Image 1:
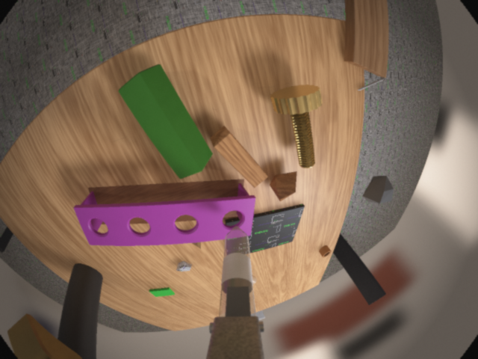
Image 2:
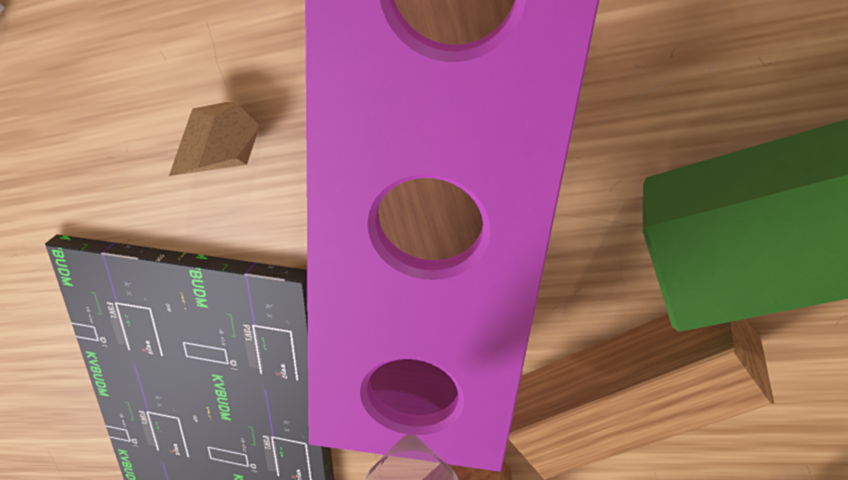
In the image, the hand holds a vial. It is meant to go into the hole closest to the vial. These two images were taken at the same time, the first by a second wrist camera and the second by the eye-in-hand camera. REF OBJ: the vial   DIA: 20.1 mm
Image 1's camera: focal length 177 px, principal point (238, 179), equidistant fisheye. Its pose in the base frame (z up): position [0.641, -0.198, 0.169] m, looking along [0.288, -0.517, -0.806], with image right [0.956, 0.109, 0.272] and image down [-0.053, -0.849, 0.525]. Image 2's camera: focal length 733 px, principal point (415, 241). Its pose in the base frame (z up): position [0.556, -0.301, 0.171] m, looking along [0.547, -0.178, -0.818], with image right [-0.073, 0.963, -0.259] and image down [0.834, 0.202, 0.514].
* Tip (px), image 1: (236, 228)
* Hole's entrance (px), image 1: (233, 220)
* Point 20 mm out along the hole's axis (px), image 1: (238, 232)
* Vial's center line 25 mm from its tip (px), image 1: (236, 244)
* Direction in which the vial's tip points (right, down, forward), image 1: [-0.01, -0.30, 0.96]
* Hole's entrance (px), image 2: (411, 398)
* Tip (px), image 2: (410, 444)
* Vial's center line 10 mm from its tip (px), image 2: (410, 470)
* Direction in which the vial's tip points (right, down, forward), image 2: [-0.01, -0.30, 0.96]
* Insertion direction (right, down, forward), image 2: [0.12, -0.54, 0.84]
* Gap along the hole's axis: 14.8 mm
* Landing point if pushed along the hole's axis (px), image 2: (417, 396)
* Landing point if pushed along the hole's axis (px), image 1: (232, 219)

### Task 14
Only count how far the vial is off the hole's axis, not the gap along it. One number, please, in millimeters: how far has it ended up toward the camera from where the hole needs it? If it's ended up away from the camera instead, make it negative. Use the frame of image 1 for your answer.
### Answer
+1.6 mm

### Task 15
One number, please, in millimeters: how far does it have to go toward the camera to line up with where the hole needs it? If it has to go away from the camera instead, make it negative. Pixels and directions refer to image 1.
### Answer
-1.6 mm

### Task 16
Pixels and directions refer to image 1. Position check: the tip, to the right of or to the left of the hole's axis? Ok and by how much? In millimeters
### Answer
0.2 mm left

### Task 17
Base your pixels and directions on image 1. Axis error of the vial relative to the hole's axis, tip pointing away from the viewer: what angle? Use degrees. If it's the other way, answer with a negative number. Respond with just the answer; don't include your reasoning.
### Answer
11.9

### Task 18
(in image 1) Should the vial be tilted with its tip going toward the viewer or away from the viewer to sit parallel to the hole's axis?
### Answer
Toward

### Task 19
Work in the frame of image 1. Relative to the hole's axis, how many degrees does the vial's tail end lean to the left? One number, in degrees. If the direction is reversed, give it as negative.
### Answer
12.6

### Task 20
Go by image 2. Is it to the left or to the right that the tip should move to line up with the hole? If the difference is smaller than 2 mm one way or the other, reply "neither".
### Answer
neither

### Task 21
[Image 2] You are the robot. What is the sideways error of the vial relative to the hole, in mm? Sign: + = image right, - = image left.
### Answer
+1.4 mm
